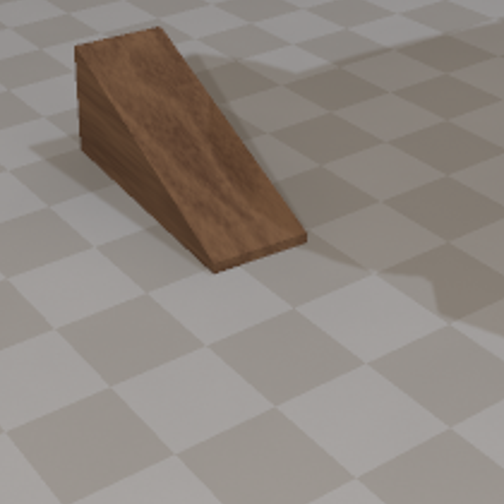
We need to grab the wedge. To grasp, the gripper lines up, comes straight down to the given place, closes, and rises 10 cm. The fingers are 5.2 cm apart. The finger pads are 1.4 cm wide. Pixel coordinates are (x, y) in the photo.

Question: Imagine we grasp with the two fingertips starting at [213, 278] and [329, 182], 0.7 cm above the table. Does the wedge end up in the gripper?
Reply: No.
